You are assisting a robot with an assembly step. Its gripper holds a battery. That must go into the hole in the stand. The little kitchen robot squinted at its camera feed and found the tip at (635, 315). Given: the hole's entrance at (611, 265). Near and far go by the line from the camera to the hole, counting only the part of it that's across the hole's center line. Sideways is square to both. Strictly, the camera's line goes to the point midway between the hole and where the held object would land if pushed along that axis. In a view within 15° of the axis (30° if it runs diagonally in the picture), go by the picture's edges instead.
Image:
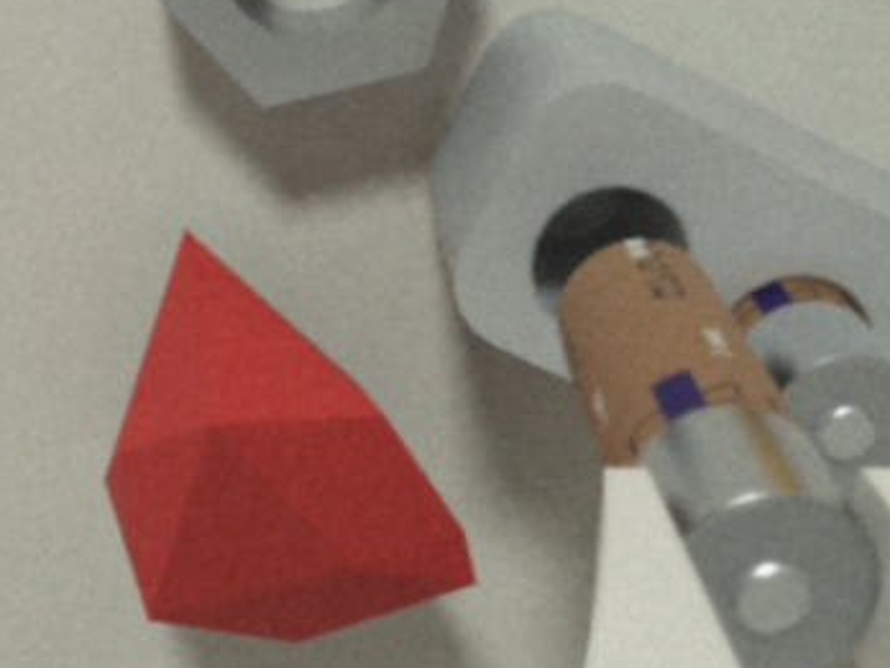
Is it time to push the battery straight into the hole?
Yes. It's lined up and straight, so slide it straight in.

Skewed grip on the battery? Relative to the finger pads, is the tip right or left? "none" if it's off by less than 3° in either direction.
none
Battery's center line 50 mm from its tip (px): (730, 511)
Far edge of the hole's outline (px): (644, 329)
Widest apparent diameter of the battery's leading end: 163 px
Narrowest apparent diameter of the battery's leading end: 146 px
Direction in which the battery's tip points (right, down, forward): [0.01, -0.44, 0.90]

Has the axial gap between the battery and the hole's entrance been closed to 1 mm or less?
No
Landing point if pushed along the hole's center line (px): (609, 264)
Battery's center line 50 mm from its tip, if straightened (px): (733, 509)
